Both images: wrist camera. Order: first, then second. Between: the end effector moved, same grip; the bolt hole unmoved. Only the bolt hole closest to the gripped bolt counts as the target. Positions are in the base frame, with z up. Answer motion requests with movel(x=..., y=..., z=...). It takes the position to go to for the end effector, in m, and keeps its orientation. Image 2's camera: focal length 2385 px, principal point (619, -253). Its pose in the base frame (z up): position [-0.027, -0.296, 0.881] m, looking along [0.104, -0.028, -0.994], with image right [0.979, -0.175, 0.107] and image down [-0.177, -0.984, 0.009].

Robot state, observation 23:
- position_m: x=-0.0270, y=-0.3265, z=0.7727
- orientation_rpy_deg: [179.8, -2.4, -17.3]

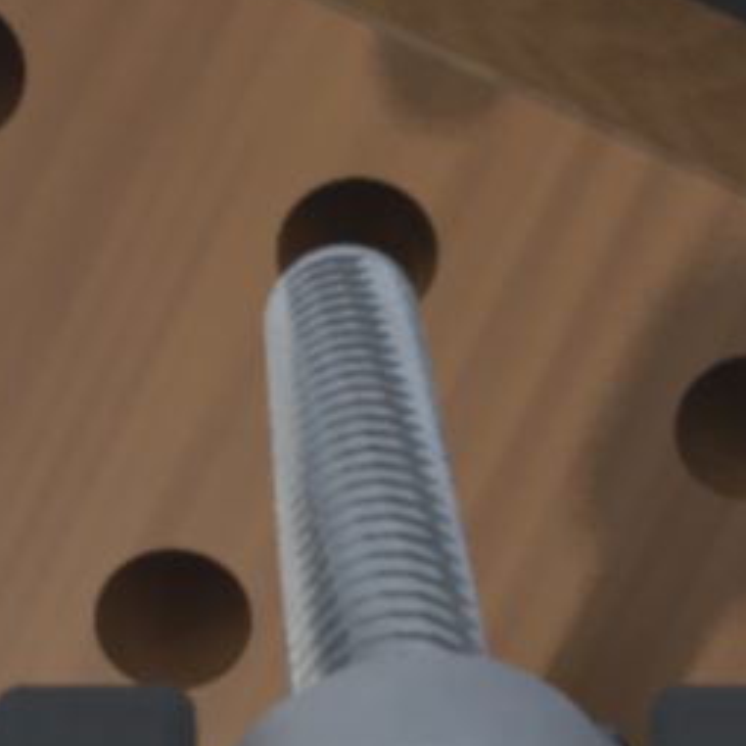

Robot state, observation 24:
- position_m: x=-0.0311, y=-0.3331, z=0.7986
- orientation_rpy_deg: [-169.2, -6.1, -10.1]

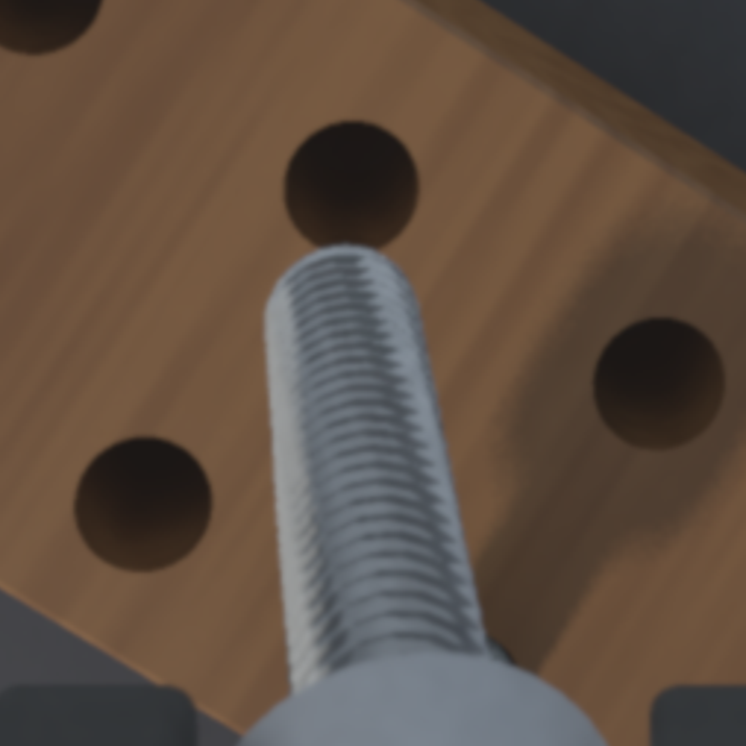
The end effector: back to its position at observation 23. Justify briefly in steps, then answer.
Now at x=-0.0311, y=-0.3331, z=0.7986
Move by x=0.0041, y=0.0066, z=-0.0259
x: -0.0311 + 0.0041 = -0.0270
y: -0.3331 + 0.0066 = -0.3265
z: 0.7986 - 0.0259 = 0.7727
Answer: movel(x=-0.0270, y=-0.3265, z=0.7727)
